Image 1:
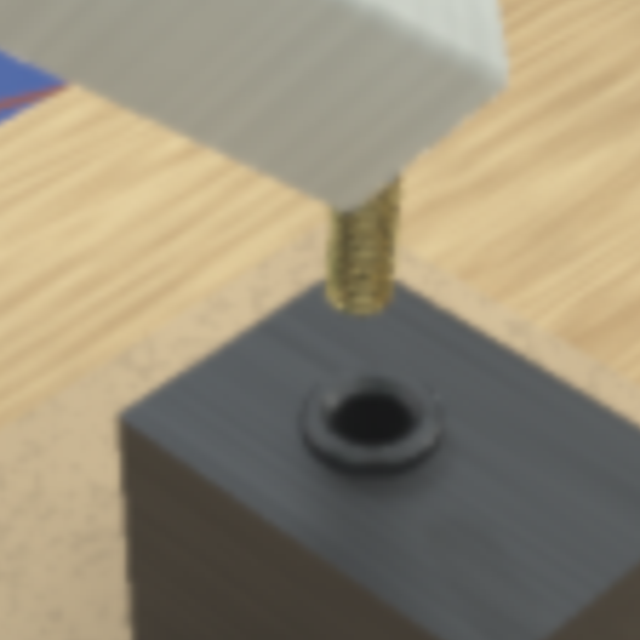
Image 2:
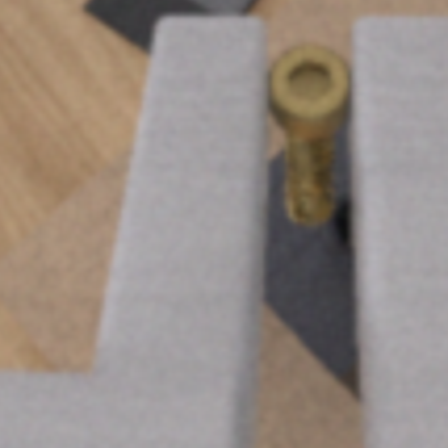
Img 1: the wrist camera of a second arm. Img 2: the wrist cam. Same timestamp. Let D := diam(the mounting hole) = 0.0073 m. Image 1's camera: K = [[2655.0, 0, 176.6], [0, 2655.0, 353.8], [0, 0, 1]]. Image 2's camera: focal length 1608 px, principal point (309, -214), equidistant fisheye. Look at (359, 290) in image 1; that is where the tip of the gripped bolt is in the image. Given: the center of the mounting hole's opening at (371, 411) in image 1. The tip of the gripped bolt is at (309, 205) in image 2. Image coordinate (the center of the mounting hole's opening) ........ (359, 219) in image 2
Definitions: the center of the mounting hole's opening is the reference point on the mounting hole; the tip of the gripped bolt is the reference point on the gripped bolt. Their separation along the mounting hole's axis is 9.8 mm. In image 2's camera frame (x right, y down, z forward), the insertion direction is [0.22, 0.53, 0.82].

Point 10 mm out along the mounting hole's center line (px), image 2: (344, 197)
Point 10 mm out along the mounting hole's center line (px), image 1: (373, 323)
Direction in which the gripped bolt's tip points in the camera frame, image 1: [0.02, 0.59, 0.81]
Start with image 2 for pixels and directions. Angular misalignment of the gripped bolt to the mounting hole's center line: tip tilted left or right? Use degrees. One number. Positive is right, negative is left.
-13
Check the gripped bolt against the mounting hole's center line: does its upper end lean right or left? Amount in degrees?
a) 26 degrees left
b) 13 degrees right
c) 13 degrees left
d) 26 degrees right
b
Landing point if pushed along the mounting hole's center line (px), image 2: (325, 226)
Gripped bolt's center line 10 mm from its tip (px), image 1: (364, 216)
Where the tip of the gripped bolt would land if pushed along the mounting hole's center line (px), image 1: (358, 376)
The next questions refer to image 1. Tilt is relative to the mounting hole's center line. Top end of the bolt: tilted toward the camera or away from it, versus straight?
Toward
